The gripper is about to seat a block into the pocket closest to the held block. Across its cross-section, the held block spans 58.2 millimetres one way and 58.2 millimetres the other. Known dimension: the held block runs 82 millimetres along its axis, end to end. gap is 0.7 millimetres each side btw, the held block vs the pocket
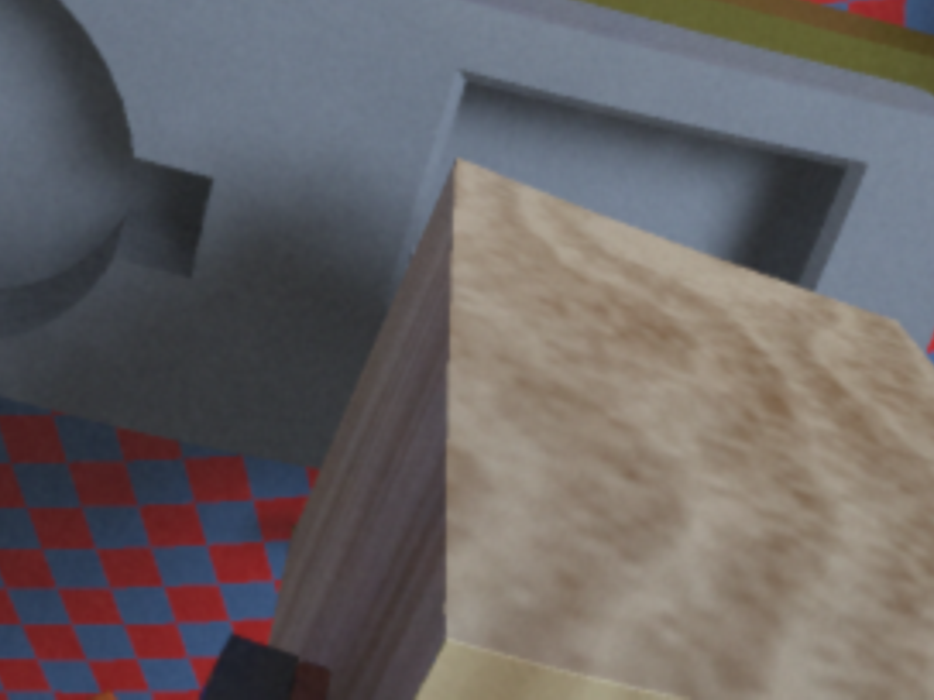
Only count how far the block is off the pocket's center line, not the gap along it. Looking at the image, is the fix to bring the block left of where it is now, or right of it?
The fix is to bring it right.
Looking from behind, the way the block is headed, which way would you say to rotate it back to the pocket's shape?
Counterclockwise.
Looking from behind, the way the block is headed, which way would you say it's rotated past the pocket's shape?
Clockwise.
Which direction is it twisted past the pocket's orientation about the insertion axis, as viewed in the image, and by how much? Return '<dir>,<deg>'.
clockwise,6.7
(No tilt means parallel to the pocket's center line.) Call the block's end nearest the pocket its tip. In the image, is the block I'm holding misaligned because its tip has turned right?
Yes
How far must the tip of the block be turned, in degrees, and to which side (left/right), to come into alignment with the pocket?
4.1 degrees, left
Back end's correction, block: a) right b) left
a
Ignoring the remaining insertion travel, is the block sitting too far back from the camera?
No.
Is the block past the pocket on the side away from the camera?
No
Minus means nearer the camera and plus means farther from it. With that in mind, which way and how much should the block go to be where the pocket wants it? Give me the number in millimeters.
+3.1 mm
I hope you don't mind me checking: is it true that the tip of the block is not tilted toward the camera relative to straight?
Yes
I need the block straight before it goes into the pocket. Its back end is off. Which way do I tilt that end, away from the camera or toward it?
Away from the camera.
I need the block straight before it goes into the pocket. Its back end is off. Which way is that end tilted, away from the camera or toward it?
Toward the camera.
